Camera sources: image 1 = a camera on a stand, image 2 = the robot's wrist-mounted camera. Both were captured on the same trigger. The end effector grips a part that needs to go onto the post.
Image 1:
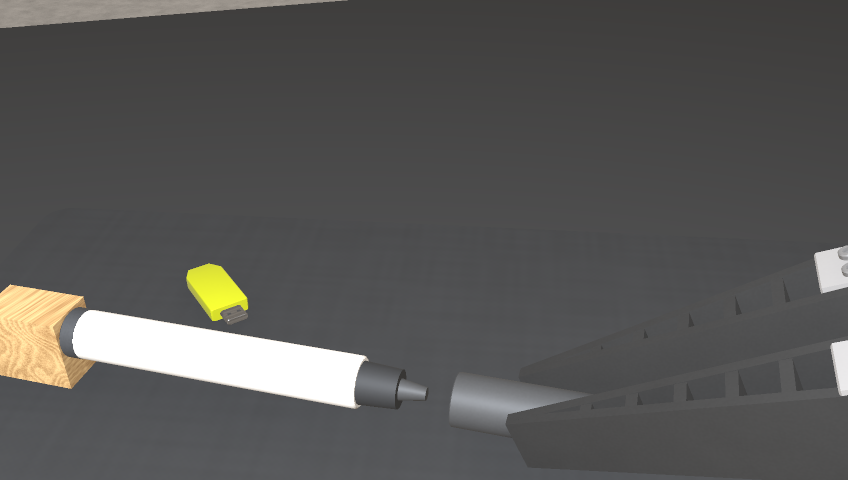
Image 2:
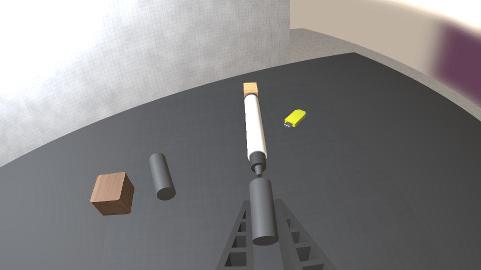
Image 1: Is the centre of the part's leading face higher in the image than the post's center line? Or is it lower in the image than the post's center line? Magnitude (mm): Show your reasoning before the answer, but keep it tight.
Leading end at (455, 399), post at (426, 394)
Gap along the axis ≈ 8.7 mm
Pushed straight on, it lands at (426, 394)
Its miss has a component of 0.0 px up in the image
Scale that way ≈ 3.38 px/mm
Offset = 0.0 / 3.38 = 0.0 mm
=> 0.0 mm
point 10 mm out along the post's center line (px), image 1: (459, 399)
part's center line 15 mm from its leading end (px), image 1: (504, 407)
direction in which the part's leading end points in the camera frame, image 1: [-0.96, -0.13, 0.23]
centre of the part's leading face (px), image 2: (260, 184)
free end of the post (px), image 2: (259, 175)
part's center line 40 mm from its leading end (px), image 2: (264, 233)
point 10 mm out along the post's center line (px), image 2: (260, 185)
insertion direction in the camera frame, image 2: [-0.01, -0.63, 0.78]
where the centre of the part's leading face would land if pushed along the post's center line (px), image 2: (259, 175)
